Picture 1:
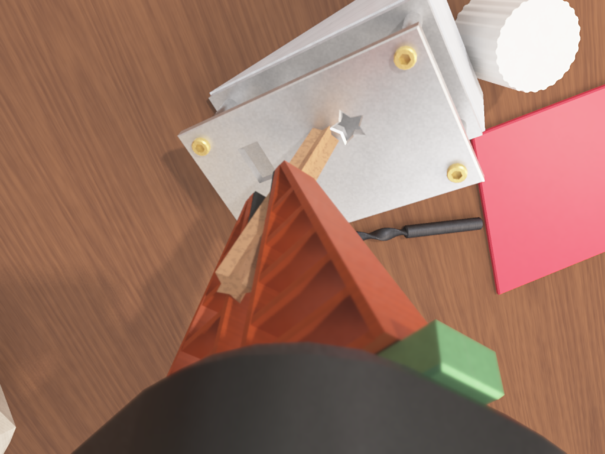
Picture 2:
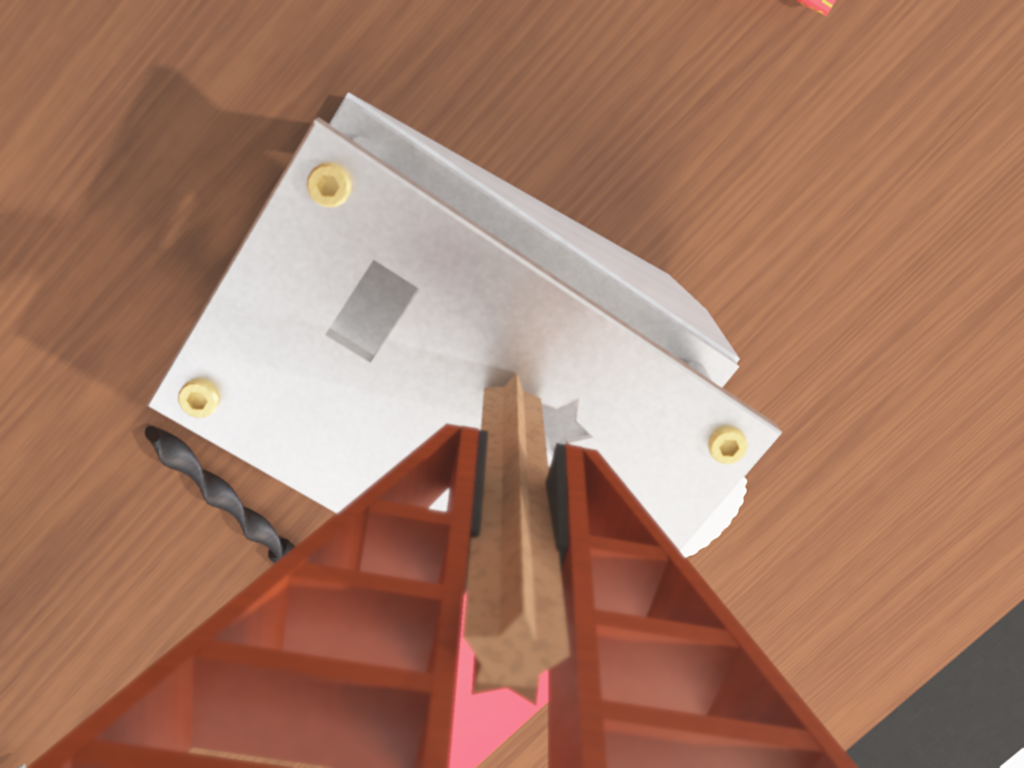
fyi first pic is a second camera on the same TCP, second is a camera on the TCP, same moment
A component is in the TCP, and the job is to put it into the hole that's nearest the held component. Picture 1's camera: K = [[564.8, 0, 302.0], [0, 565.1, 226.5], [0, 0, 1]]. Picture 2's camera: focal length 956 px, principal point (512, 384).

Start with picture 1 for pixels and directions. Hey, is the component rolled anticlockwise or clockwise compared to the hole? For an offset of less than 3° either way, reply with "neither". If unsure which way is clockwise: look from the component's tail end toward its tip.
Anticlockwise
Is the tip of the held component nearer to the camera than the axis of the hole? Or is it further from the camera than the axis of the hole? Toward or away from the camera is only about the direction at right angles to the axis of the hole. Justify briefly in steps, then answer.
Picture 1: tip at (324, 137), hole at (348, 127)
Picture 2: tip at (510, 401), hole at (555, 427)
Let g be the gap along the axis, d the offset away from picture 1's camera, and s the offset to the right in picture 1
s ≈ -5.1 mm
In picture 1 it looks 4.8 mm out along the axis: 0.48 g + 0.88 d + 0.03 s = 4.8
In picture 2 it looks -5.6 mm across the axis (right is positive): -1.0 d + 0.04 s = -5.6
Solving: g = 0.4 mm, d = 5.4 mm
So: Further
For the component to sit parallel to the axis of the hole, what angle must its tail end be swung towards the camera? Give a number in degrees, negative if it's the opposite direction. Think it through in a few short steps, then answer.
Tip at (324, 137)
50 mm back along its center line: (257, 246)
If it were straight, that would be at (276, 256)
The difference has a component of 1.7 px nearer to the camera
At about 3.6 px/mm, that's 1.7 / 3.6 = 0.5 mm
Its tail end leans asin(0.5 / 50) = 1° that way, so its tip points further from the camera
So: -1
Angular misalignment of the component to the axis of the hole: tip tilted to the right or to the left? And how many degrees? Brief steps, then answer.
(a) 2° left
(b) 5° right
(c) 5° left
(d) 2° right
Tip at (324, 137)
50 mm back along its center line: (257, 246)
If it were straight, that would be at (276, 256)
The difference has a component of 21.6 px to the left
At about 4.94 px/mm, that's 21.6 / 4.94 = 4.4 mm
Its tail end leans asin(4.4 / 50) = 5° that way, so its tip points to the right
So: b
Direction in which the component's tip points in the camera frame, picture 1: [0.30, -0.56, 0.77]
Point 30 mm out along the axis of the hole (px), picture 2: (570, 541)
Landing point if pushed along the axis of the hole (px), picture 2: (510, 400)
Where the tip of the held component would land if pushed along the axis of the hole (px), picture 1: (324, 137)
